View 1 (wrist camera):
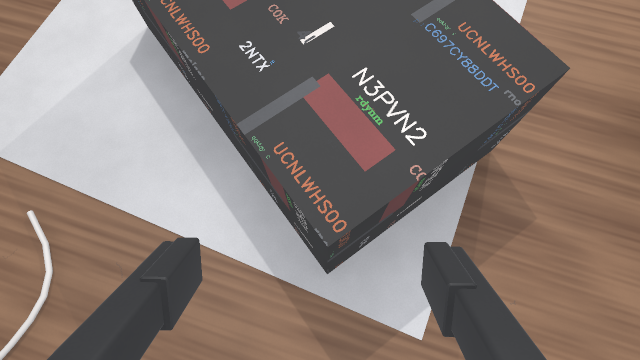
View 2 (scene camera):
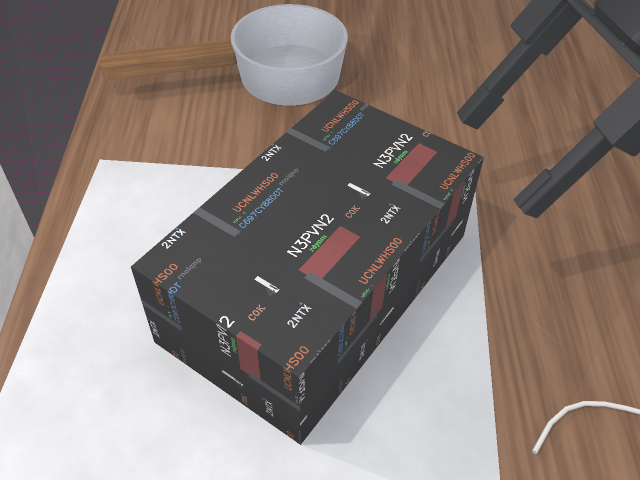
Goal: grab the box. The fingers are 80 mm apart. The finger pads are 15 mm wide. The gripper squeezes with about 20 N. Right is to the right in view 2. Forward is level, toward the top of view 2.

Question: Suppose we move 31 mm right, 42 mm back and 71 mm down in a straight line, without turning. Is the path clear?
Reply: Yes.
